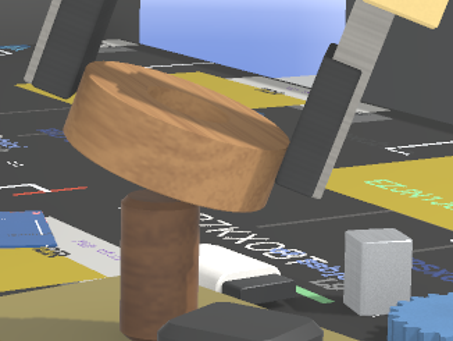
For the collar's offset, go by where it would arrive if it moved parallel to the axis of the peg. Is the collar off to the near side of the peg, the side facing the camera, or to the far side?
near
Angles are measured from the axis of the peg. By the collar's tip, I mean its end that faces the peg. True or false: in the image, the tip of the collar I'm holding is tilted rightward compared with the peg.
False
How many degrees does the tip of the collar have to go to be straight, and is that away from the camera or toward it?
4°, toward the camera
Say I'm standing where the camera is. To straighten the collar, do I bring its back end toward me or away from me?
Away
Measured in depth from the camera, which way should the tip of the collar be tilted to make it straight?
Toward the camera
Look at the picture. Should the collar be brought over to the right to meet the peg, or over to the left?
left
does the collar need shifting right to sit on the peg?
no
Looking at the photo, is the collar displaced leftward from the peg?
No
